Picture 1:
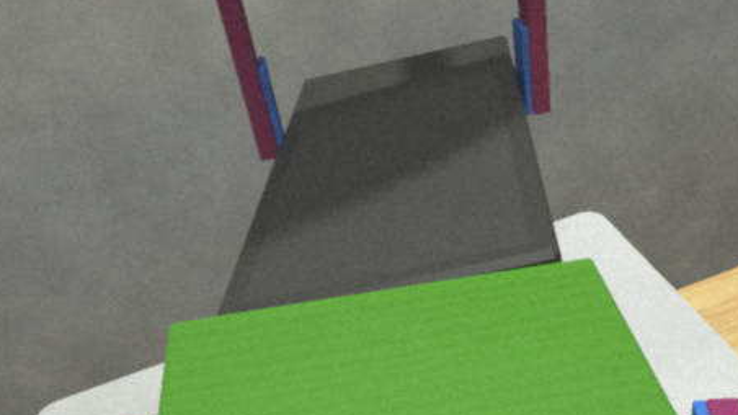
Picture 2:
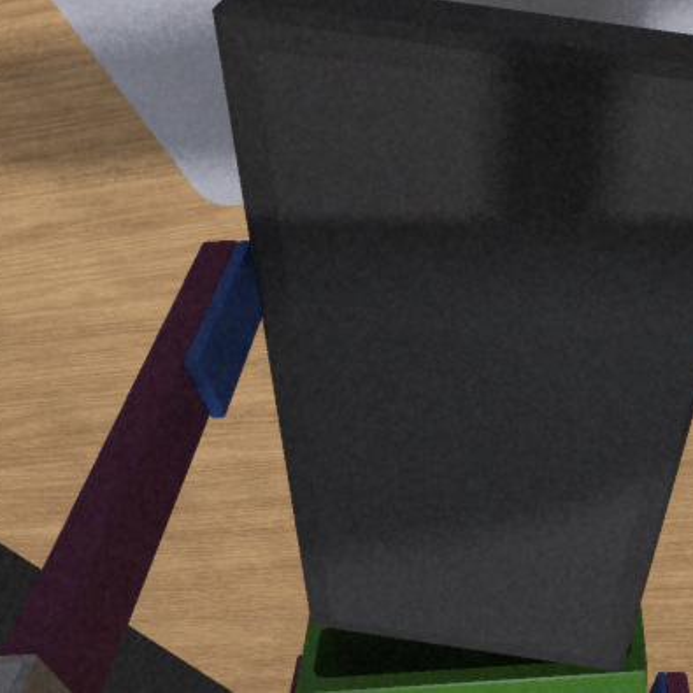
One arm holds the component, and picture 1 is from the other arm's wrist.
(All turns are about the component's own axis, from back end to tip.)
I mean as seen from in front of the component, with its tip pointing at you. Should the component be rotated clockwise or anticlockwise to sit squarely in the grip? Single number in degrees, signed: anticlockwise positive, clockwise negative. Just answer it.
-7

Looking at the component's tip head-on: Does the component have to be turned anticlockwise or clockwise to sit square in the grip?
Clockwise

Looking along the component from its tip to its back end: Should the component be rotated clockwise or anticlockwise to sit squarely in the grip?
Clockwise

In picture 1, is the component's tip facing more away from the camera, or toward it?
Toward

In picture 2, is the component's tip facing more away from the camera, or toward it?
Away

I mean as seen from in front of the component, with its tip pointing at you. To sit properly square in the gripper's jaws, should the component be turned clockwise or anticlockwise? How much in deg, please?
Clockwise, 7 degrees
